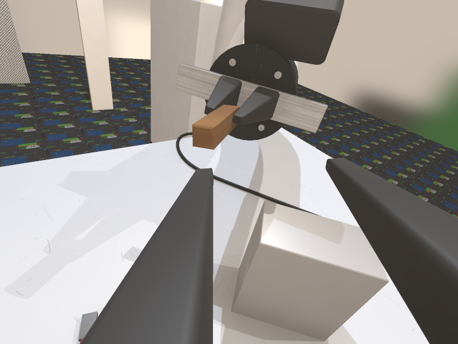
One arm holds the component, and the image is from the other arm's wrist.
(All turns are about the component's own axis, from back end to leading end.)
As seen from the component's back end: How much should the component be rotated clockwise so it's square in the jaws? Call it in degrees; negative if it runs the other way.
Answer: -10

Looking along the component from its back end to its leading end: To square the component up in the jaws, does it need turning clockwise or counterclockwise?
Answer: counterclockwise

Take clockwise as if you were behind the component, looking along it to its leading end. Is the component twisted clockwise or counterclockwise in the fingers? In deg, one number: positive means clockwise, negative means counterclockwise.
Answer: 10

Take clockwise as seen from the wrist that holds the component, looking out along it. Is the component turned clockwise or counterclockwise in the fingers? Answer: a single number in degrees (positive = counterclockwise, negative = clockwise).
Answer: -10
